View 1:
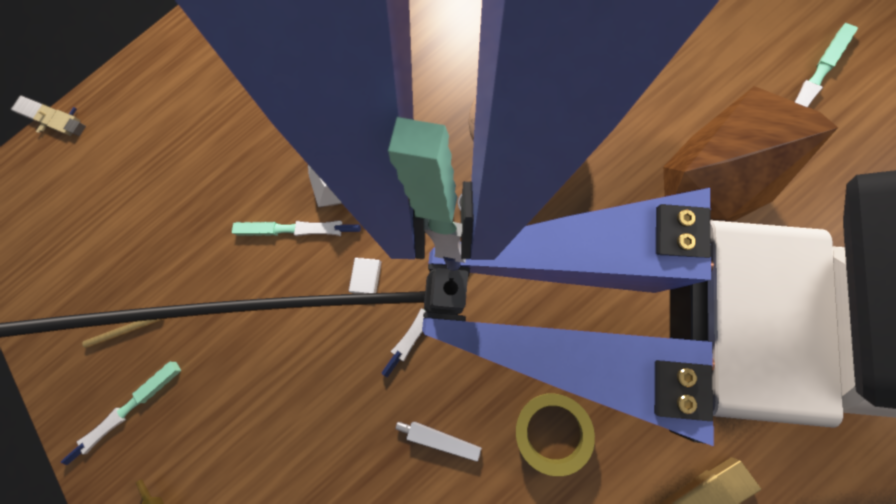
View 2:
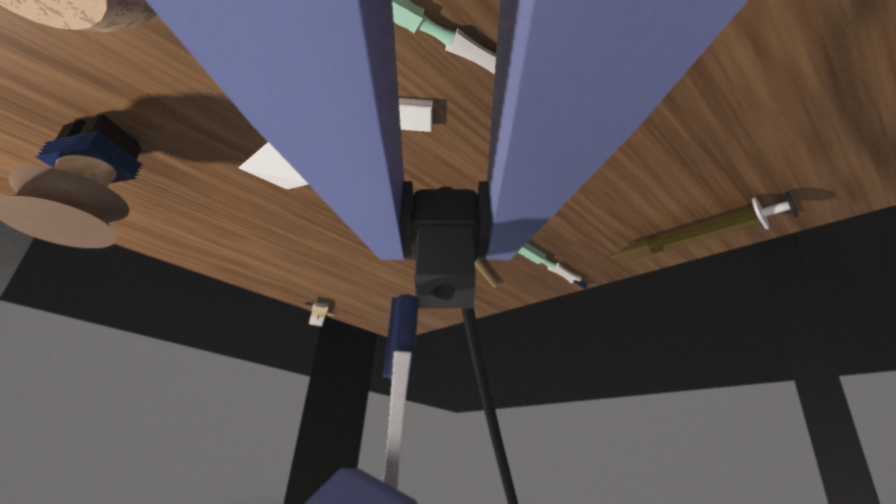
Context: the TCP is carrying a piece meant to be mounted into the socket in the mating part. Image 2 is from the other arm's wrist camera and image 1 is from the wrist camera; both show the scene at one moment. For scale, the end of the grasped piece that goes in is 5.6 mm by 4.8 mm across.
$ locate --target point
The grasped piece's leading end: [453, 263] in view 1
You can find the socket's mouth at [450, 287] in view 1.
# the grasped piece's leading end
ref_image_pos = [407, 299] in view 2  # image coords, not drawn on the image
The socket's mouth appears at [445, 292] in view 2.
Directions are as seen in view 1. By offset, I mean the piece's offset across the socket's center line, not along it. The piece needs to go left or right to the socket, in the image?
Left
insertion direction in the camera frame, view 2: [0.00, -0.71, 0.70]

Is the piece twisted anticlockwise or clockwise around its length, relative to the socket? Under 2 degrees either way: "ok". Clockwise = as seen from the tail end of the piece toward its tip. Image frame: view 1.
clockwise

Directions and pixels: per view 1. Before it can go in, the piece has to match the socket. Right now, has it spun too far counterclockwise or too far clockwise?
clockwise
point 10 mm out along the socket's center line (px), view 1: [454, 284]

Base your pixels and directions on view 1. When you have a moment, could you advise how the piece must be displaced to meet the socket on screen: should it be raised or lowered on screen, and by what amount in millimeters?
Lowered, 7.7 mm
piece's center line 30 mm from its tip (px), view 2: [392, 455]

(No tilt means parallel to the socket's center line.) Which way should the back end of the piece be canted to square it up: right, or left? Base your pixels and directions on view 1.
It should be canted right.

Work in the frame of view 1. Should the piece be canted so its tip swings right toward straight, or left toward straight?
Left
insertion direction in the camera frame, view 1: [-0.11, 0.17, 0.98]
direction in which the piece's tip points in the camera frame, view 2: [0.03, -0.83, 0.56]
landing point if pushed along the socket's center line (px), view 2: [408, 292]
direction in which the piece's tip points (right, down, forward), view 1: [0.07, 0.22, 0.97]

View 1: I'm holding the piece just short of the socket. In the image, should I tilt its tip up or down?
Up
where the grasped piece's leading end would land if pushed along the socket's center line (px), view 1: [452, 264]

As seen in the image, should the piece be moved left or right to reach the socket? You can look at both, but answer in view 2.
Right

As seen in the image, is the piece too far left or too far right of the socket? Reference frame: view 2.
Too far left
